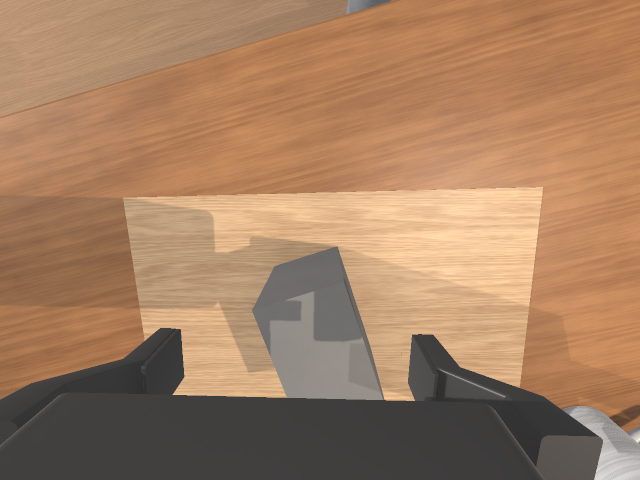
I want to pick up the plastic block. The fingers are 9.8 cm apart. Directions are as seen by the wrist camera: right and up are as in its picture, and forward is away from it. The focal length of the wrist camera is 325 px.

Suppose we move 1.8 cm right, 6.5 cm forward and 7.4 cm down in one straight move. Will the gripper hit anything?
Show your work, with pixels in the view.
Path of the gripper's tip: (296, 355) to (332, 436)
Height above the table: 12.3 cm to 7.5 cm
Nothing is in the way.
Answer: No

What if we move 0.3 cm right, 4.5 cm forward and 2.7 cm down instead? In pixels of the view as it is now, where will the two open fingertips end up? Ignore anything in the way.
(220, 372) and (392, 376)

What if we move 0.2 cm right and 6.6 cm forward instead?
(229, 317) and (384, 320)

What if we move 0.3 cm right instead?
(190, 353) and (416, 358)

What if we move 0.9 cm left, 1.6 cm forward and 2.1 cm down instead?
(178, 385) and (382, 390)

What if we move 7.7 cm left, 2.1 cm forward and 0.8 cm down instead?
(45, 354) and (242, 359)
